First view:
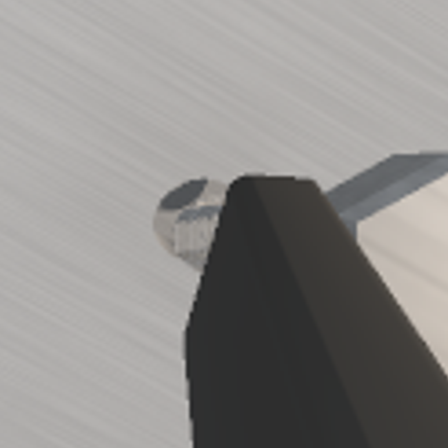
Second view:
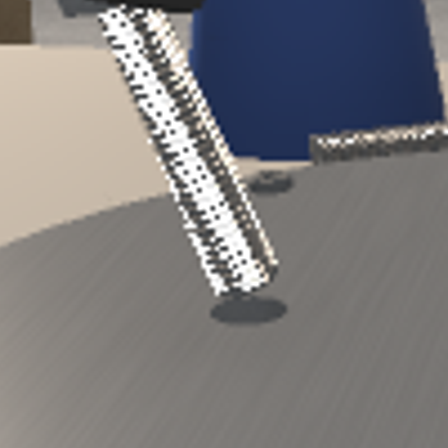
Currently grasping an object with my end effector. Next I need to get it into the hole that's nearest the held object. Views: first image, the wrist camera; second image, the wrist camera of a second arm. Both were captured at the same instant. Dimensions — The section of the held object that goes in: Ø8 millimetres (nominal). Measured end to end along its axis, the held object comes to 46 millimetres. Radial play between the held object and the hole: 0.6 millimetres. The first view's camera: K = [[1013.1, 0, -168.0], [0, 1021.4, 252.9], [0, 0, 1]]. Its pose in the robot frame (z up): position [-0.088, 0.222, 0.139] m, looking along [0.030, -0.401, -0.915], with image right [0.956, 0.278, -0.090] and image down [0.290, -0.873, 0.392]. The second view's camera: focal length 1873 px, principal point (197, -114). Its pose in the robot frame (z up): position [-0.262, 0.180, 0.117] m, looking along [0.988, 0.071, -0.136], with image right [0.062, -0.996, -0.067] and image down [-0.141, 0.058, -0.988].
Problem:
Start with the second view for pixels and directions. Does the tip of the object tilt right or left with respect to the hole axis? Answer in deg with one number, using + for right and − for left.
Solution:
+19
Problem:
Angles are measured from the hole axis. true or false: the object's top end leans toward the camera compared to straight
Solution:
true
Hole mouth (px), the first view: (198, 220)
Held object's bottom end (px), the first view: (210, 235)
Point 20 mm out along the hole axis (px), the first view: (253, 304)
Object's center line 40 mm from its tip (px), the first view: (400, 269)
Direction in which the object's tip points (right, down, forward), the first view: [0.07, -0.07, 0.99]
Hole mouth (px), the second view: (249, 310)
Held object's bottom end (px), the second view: (248, 281)
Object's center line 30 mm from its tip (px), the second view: (150, 56)
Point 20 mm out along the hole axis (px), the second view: (238, 147)
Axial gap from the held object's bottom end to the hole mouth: 3 mm
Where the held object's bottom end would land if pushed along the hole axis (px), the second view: (249, 309)
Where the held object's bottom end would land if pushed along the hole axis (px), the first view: (202, 222)
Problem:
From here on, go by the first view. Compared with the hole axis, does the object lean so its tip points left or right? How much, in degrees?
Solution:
Left, 1 degree
